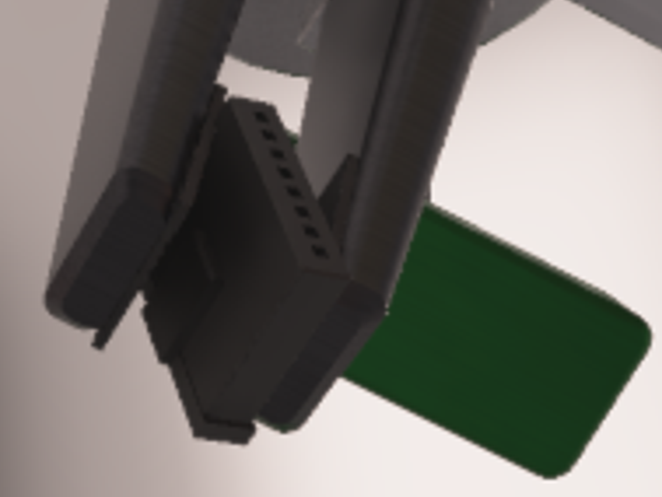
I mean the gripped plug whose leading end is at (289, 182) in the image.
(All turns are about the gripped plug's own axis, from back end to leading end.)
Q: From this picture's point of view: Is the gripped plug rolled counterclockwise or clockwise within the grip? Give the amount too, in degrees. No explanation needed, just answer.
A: Counterclockwise, 27°
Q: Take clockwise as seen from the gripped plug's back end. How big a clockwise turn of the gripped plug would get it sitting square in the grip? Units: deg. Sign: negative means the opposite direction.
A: -27
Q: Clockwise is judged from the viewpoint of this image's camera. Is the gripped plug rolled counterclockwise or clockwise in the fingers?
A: Counterclockwise
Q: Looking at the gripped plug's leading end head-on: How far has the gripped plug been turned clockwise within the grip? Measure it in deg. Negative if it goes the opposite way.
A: -27
